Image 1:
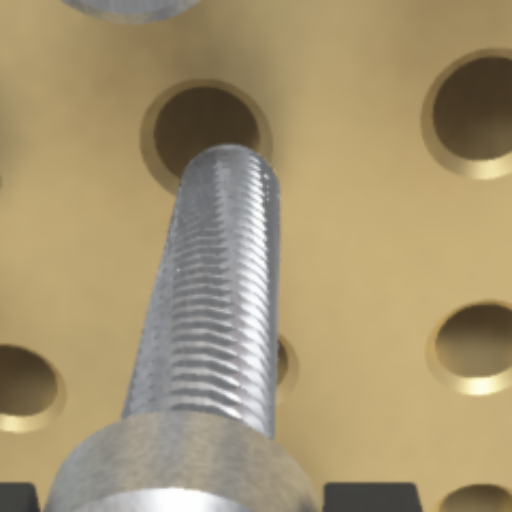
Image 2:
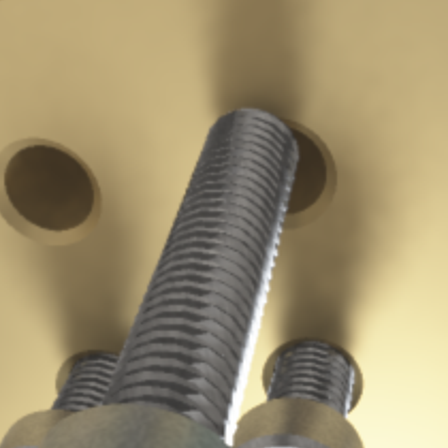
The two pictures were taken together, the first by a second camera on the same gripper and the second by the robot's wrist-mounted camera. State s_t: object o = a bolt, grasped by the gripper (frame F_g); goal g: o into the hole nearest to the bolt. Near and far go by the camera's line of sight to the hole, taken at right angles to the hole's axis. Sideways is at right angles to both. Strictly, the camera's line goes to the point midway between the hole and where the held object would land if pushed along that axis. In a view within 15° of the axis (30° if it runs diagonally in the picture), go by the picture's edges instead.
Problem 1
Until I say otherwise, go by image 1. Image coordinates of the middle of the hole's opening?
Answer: (206, 144)
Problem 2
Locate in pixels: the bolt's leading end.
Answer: (230, 192)
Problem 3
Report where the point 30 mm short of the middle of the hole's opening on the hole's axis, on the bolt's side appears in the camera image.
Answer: (193, 244)
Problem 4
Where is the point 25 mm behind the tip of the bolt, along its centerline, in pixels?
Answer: (220, 261)
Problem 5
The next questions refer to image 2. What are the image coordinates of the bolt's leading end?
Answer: (252, 150)
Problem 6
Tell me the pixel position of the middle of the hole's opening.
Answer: (279, 175)
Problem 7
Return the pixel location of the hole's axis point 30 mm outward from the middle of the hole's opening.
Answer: (251, 250)
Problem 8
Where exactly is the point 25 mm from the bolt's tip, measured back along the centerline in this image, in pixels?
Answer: (228, 227)
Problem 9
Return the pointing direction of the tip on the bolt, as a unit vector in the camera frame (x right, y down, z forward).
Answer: [0.06, -0.67, 0.74]
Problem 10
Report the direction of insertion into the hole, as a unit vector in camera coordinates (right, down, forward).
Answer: [0.07, -0.59, 0.81]
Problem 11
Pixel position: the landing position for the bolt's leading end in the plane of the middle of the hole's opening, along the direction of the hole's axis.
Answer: (256, 141)
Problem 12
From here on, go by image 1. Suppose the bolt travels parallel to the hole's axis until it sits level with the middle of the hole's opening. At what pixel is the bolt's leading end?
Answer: (231, 180)
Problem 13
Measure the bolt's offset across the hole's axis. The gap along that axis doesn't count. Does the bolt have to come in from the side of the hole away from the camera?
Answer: Yes
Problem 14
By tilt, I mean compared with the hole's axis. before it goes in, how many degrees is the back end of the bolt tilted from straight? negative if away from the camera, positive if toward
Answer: +6°
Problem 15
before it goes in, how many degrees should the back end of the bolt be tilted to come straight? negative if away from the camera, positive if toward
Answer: -6°
